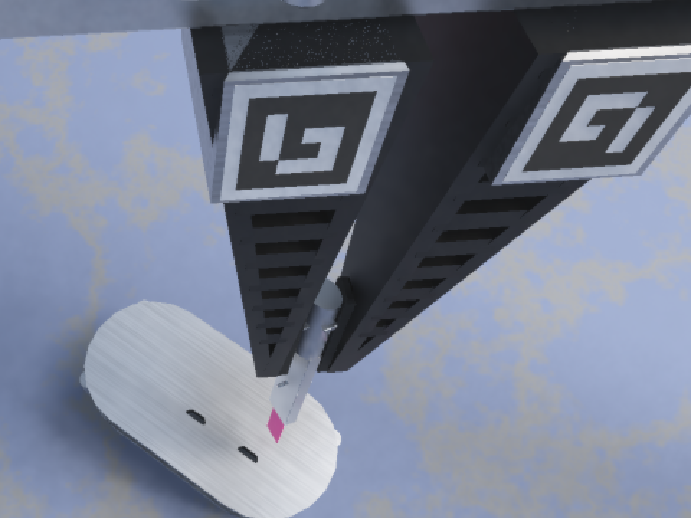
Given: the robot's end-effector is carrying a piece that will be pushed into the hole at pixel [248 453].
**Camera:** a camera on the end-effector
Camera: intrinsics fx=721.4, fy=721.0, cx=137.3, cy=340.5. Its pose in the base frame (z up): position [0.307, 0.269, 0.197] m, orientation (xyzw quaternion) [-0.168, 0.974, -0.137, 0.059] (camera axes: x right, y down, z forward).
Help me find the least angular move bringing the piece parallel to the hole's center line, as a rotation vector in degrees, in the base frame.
[-15, -2, 0]

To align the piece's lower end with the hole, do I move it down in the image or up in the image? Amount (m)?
0.0030 m down

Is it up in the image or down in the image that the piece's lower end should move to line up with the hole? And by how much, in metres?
0.0030 m down

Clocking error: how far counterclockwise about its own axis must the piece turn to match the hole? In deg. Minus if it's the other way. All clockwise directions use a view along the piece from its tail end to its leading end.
29

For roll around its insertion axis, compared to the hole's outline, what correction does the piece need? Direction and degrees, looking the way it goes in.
Counterclockwise 29°

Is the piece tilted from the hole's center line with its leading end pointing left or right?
left

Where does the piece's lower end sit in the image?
[273, 434]

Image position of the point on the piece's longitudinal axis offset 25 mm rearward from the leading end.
[291, 383]

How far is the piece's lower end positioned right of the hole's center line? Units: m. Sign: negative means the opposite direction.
0.0051

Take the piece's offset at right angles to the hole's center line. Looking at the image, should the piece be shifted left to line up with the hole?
Yes

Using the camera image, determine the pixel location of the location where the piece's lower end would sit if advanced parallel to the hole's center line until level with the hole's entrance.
[268, 441]

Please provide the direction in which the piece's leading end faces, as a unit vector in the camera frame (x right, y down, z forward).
[0.01, 0.53, 0.85]

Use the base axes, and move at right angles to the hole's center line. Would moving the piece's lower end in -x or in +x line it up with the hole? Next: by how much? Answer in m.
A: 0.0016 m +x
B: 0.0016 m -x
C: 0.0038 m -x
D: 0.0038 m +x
D

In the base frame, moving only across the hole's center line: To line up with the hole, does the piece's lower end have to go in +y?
yes

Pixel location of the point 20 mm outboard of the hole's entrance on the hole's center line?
[255, 441]

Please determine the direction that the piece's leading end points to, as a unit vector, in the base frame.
[-0.04, 0.26, -0.96]

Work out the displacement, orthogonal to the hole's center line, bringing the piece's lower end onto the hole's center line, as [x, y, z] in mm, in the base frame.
[3.8, 4.6, 0.0]

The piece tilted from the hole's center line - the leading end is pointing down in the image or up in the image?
down

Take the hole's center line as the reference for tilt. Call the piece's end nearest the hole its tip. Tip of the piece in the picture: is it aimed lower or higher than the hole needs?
lower

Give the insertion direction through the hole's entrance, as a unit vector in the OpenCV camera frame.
[0.07, 0.29, 0.96]

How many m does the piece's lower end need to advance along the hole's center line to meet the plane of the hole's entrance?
Can't tell exactly when looking along the axis: probably 0.0040 to 0.0230 m. A look from the side would settle it.

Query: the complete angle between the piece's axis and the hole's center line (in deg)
15
